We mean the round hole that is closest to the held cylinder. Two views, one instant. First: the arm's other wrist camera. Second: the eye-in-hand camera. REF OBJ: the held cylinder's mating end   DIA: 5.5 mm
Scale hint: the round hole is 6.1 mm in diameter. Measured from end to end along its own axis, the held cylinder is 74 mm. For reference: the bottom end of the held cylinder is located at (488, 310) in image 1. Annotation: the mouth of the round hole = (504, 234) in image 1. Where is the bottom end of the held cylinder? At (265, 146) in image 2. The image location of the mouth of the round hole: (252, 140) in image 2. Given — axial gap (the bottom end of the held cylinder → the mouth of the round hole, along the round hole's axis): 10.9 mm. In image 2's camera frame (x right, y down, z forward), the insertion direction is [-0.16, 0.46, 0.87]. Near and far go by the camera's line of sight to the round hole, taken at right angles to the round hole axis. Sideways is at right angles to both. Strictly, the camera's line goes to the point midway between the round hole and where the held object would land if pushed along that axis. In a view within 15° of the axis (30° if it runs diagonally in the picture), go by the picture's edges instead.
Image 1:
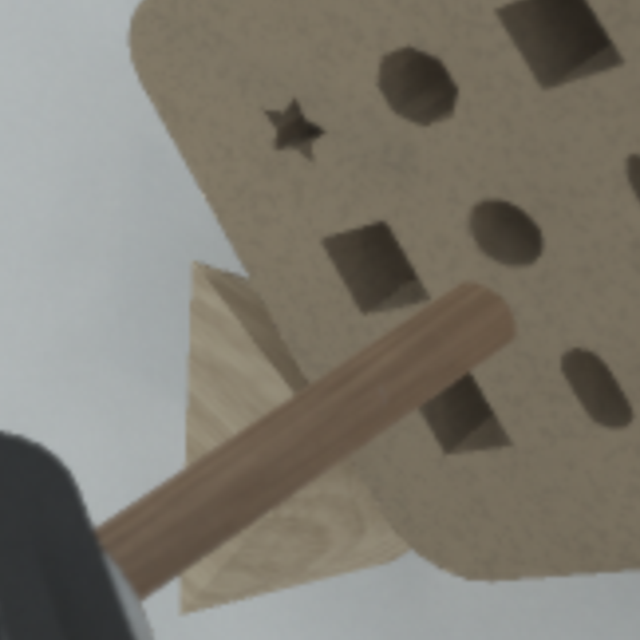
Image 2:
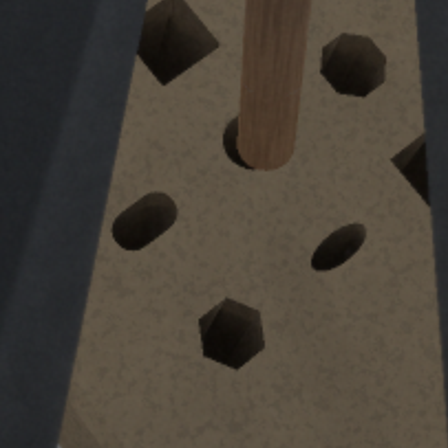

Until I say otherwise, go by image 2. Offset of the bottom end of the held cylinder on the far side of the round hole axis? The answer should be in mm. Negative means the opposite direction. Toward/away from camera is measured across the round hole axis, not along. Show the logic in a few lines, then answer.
Image 2: tip at (265, 146), round hole at (252, 140)
Image 1: tip at (488, 310), round hole at (504, 234)
Let g be the gap along the axis, d the offset away from image 2's camera, and s the offset to the right in image 2
s ≈ 1.5 mm
In image 2 it looks 0.0 mm out along the axis: 0.33 g + 0.94 d - 0.01 s = 0.0
In image 1 it looks 5.1 mm out along the axis: 0.61 g + 0.11 d - 0.78 s = 5.1
Solving: g = 11.0 mm, d = -3.8 mm
Final answer: -3.8

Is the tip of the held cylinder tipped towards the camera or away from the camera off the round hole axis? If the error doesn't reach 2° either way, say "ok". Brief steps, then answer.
Tip at (265, 146)
20 mm back along its center line: (274, 48)
If it were straight, that would be at (300, 77)
The difference has a component of 15.3 px away from the camera
At about 10.7 px/mm, that's 15.3 / 10.7 = 1.4 mm
Its rear end leans asin(1.4 / 20) = 4° that way, so its tip points towards the camera
Final answer: Towards

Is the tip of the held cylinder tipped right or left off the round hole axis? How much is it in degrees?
Right, 9°

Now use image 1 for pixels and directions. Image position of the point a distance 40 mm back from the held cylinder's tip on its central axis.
(131, 555)

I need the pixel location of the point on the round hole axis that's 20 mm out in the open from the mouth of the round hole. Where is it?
(379, 331)

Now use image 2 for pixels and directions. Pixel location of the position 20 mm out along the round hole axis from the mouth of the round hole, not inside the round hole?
(283, 74)

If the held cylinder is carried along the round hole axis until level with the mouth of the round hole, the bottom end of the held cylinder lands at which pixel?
(249, 179)

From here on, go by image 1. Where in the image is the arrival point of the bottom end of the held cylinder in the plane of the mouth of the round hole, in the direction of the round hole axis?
(554, 257)

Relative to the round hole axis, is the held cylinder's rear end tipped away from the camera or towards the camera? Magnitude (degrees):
Away, 9°

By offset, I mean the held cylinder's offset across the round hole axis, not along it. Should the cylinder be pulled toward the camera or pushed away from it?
pushed

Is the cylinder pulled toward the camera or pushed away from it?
pulled
